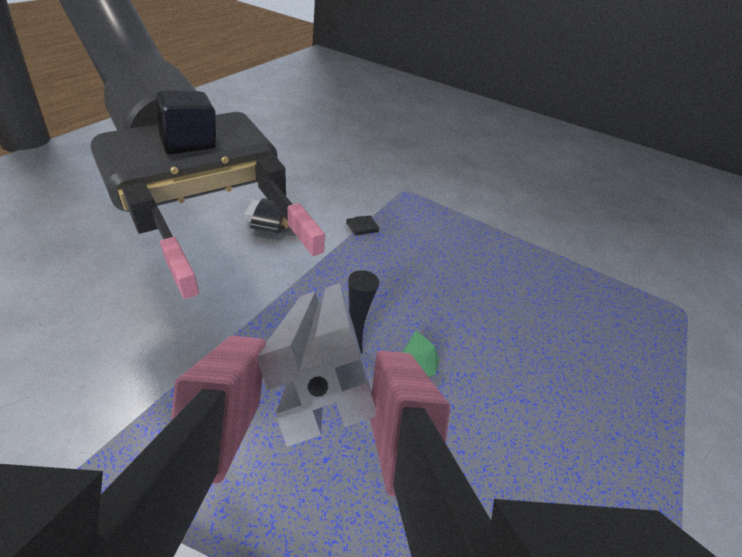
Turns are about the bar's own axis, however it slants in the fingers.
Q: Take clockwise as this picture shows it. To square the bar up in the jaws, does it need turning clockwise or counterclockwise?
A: clockwise
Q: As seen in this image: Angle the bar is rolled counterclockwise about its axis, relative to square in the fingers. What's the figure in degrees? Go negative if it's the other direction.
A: 24
